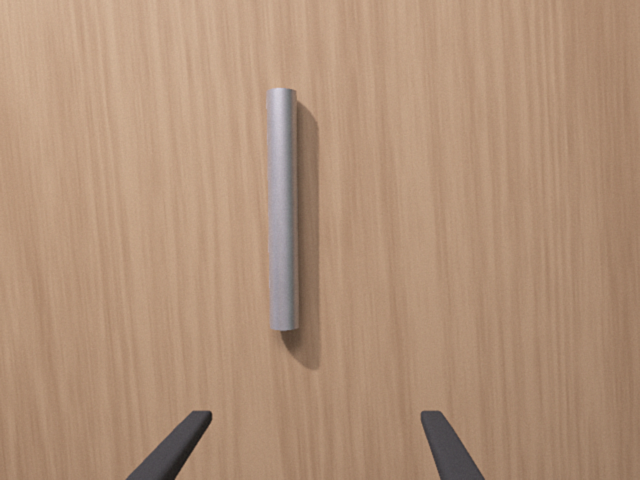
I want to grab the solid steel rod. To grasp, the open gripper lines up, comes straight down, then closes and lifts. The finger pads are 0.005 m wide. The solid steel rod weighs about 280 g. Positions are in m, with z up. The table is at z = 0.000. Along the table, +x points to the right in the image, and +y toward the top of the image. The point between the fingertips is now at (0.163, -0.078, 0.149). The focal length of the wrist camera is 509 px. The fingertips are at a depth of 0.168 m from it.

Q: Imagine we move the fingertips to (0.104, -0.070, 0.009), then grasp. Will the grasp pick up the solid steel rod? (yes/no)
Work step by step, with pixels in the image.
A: Open fingertips: (178, 309) and (289, 308)
Their height above the table: 0.009 m
Way in: a finger hits the solid steel rod at (288, 309).
Answer: no

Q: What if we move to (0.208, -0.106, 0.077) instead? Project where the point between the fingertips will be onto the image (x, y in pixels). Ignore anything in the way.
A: (420, 415)

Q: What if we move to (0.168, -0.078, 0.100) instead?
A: (334, 370)

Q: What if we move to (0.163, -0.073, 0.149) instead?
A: (315, 401)

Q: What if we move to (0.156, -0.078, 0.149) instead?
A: (293, 416)

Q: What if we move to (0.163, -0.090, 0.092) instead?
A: (323, 391)

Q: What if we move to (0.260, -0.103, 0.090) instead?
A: (544, 423)

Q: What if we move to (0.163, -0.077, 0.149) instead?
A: (315, 413)
